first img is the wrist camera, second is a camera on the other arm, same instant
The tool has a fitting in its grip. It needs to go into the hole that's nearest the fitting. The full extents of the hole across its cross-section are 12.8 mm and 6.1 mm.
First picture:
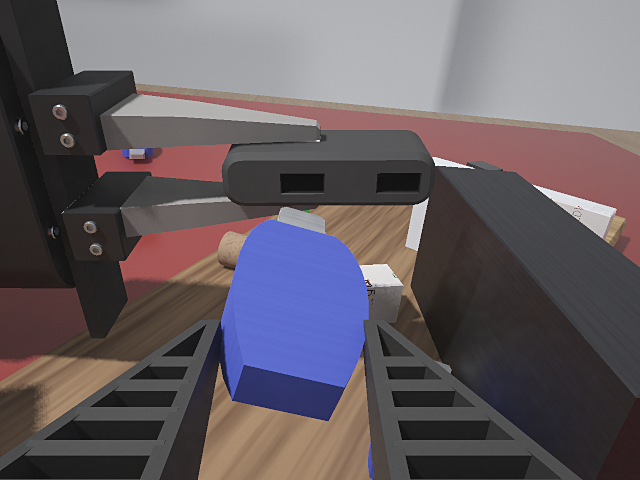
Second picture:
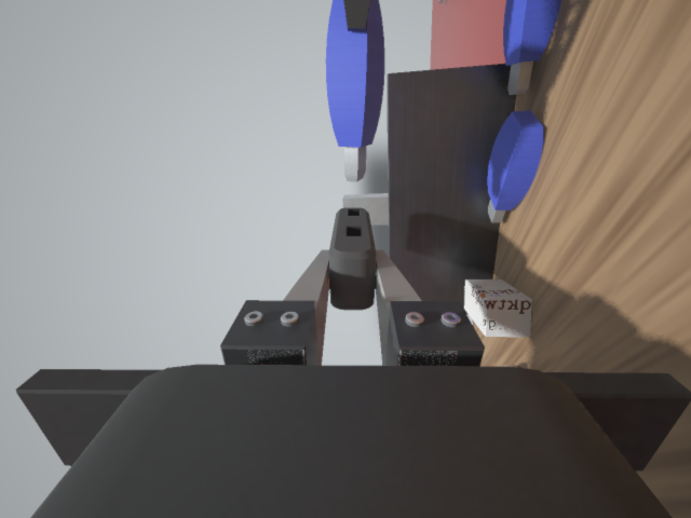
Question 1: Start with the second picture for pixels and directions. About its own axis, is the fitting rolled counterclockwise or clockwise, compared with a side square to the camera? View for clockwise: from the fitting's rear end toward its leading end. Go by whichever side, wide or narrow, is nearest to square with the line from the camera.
clockwise
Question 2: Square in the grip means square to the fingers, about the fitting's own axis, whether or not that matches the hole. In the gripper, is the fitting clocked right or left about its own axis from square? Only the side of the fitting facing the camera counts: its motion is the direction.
left
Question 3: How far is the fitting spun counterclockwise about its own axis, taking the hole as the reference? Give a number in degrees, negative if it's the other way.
-18
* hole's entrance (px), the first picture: (302, 184)
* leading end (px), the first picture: (300, 217)
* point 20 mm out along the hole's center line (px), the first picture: (301, 213)
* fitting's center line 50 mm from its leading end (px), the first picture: (291, 351)
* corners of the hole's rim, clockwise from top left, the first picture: (281, 174), (323, 174), (323, 193), (281, 193)
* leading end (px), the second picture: (355, 179)
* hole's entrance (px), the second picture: (354, 231)
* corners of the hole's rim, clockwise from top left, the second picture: (347, 226), (360, 226), (361, 236), (346, 236)
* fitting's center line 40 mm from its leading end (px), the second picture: (358, 61)
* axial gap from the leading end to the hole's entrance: 22 mm
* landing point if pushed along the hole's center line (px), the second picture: (355, 231)
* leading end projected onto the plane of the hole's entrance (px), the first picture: (302, 185)
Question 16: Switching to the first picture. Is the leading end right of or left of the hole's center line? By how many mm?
0 mm
